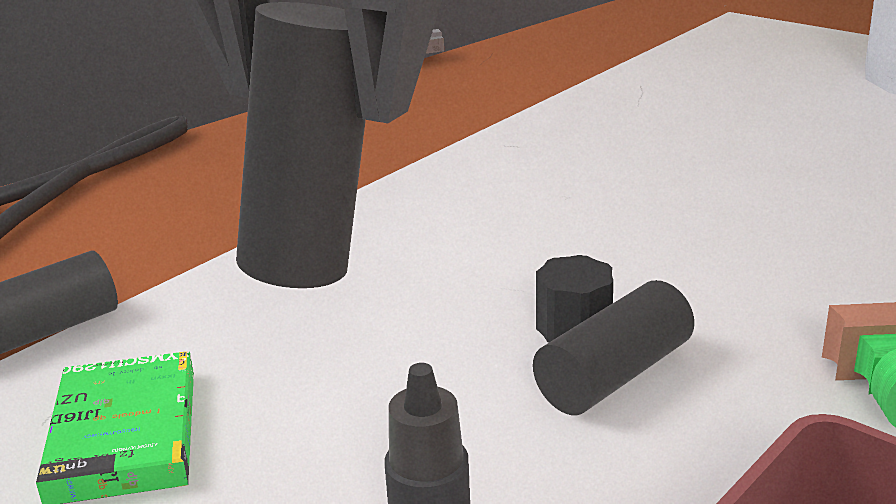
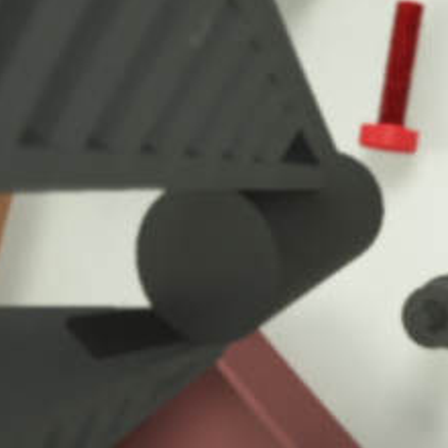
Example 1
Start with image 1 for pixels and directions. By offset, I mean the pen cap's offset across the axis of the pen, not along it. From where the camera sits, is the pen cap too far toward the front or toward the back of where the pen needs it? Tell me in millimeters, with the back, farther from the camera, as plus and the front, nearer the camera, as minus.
-5.3 mm
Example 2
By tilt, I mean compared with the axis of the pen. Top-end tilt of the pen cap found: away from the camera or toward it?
The top end is tilted 4° away from the camera.
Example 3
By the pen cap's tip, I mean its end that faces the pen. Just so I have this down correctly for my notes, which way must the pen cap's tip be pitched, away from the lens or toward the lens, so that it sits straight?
Away
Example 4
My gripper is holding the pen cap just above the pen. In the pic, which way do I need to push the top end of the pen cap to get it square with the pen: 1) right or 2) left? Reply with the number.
2
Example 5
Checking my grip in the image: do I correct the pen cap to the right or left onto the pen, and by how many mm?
Right, 21.2 mm
